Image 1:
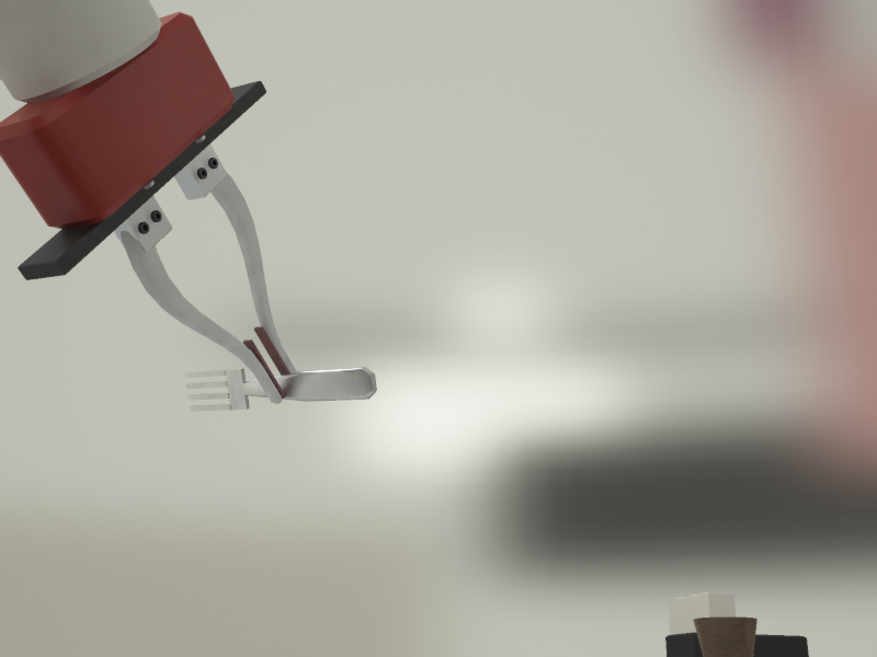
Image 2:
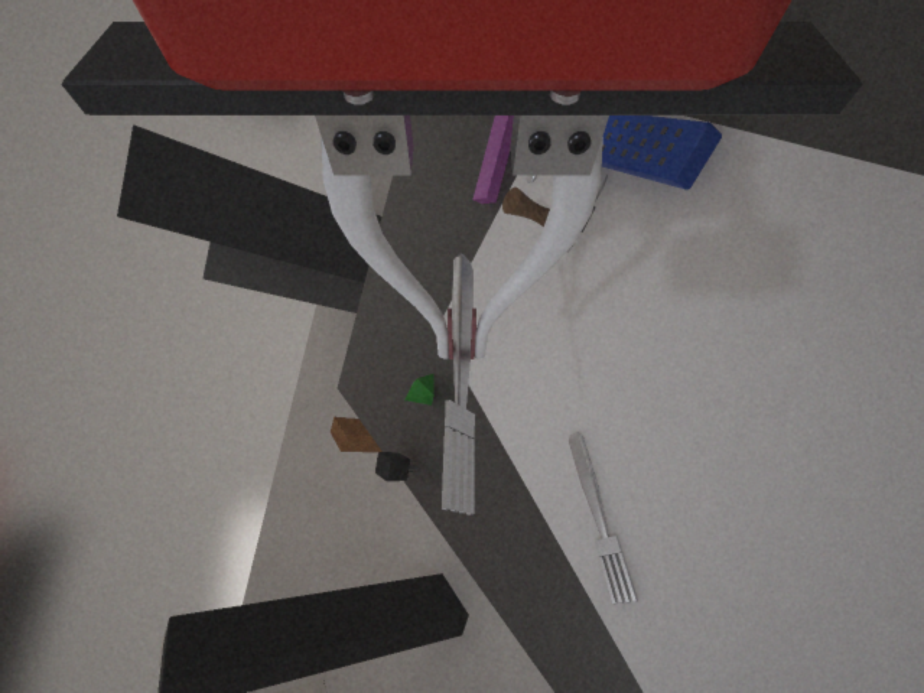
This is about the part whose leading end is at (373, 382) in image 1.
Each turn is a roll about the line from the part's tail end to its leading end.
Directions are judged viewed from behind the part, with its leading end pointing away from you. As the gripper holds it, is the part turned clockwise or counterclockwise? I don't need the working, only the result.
counterclockwise

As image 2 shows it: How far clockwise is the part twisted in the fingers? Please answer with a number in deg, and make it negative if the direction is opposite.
-31.0
